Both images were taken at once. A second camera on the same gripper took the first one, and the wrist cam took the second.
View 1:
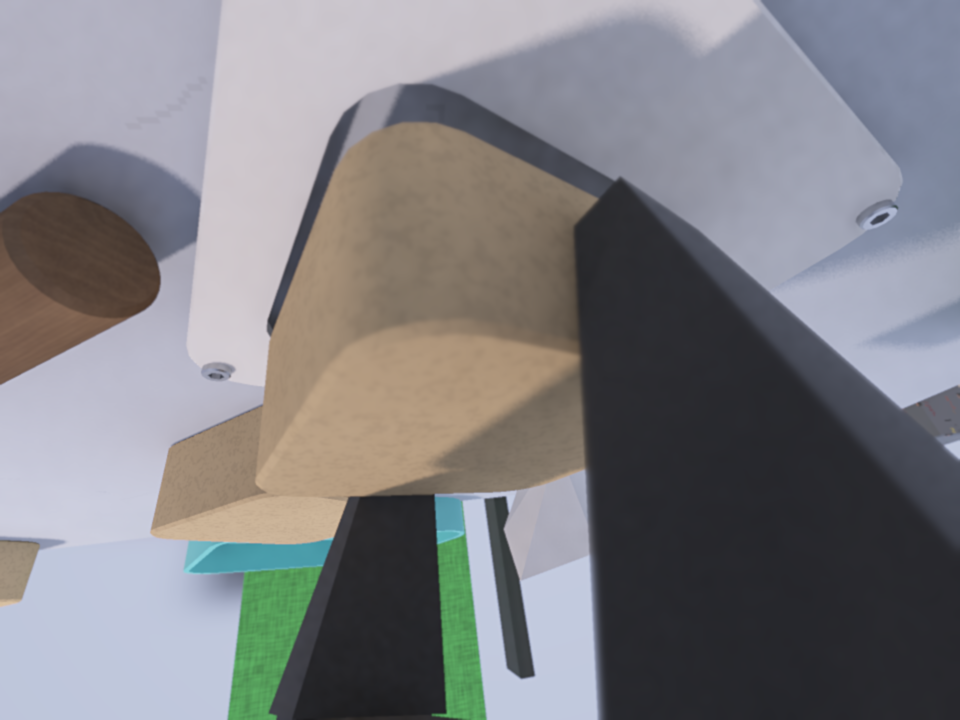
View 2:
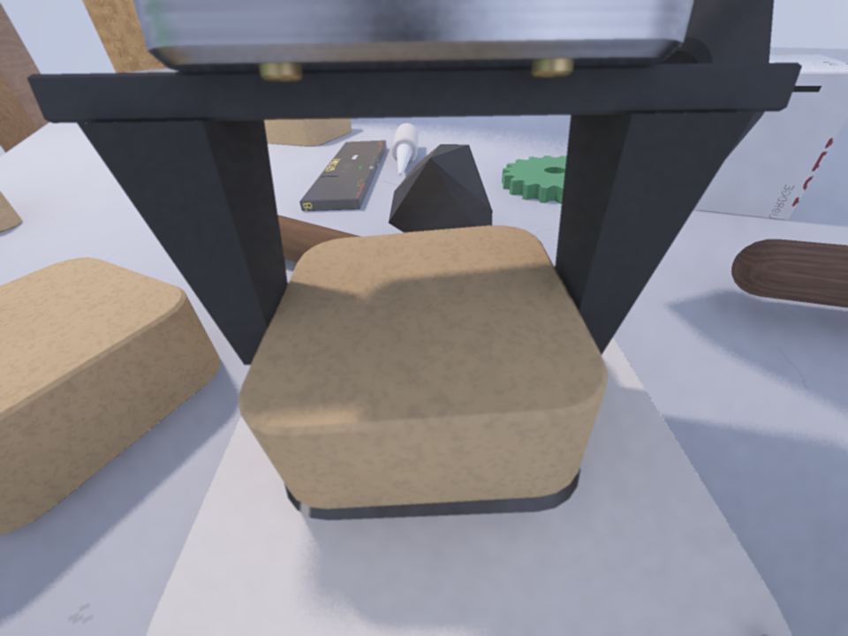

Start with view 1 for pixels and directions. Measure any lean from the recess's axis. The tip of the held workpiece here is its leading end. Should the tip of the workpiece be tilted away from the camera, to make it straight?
Yes

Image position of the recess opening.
[470, 298]

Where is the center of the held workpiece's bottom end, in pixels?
[472, 313]

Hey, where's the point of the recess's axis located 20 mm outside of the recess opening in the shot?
[485, 401]

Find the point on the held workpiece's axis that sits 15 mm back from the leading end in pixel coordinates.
[484, 392]

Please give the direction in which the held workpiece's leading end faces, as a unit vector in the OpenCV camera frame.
[-0.14, -0.88, 0.45]

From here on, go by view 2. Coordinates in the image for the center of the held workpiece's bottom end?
[427, 381]

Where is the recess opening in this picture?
[428, 390]

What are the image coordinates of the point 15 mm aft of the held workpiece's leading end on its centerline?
[422, 334]

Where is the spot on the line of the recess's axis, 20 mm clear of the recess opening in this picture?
[424, 326]

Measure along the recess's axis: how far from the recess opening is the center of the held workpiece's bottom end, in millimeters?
3 mm

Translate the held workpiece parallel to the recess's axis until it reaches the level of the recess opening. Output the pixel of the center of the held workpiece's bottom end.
[428, 390]

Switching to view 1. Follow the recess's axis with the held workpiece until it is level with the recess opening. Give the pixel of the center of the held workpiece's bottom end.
[469, 298]
